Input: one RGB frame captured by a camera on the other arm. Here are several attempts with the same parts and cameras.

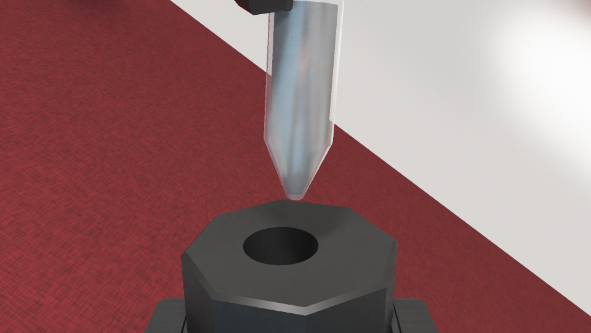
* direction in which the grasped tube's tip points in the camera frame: [-0.05, 0.94, 0.34]

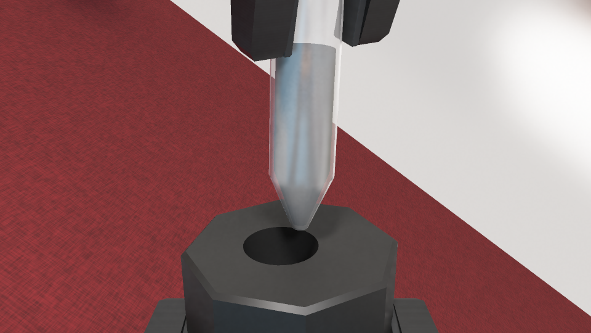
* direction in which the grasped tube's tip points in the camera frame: [-0.02, 0.93, 0.36]
